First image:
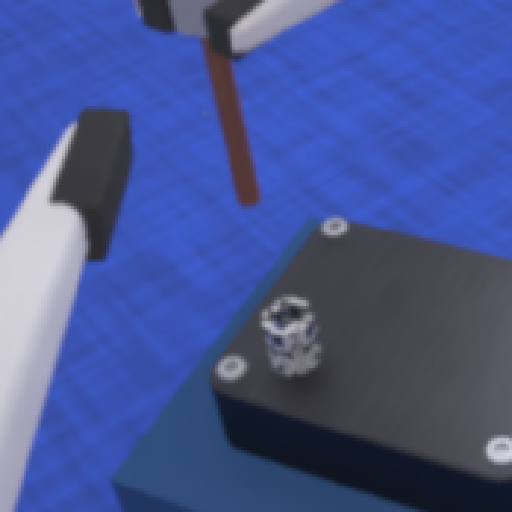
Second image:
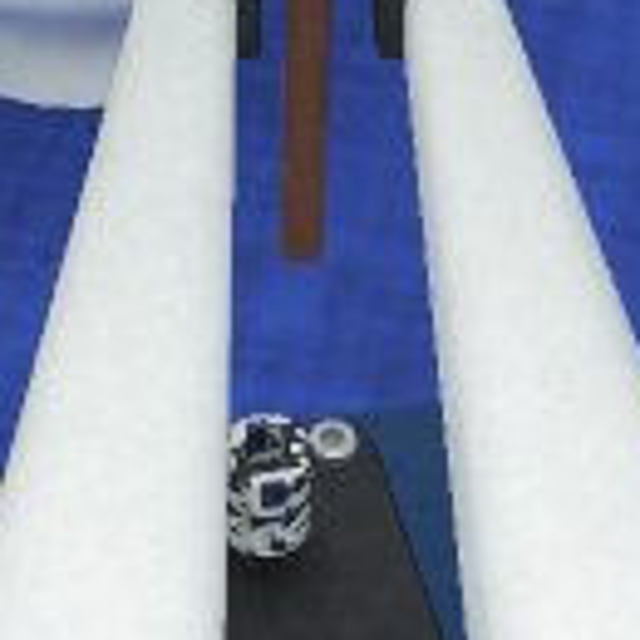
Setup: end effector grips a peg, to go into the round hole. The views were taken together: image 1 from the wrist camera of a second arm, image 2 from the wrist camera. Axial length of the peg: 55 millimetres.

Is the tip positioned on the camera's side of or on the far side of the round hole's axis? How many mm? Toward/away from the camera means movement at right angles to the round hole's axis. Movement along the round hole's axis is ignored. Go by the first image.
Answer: far side, 2.3 mm

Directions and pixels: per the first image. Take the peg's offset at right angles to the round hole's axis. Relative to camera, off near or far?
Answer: Far

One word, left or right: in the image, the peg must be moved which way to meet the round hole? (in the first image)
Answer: right
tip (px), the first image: [249, 200]
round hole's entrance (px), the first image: [287, 315]
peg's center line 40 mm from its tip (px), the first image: [210, 23]
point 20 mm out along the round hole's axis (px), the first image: [271, 243]
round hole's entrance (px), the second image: [266, 447]
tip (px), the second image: [301, 250]
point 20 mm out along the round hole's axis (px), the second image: [268, 320]
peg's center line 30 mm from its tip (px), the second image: [309, 18]
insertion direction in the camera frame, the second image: [-0.02, 0.84, 0.54]
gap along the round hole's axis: 29.9 mm
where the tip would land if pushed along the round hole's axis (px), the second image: [295, 445]
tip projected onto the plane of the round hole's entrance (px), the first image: [274, 310]
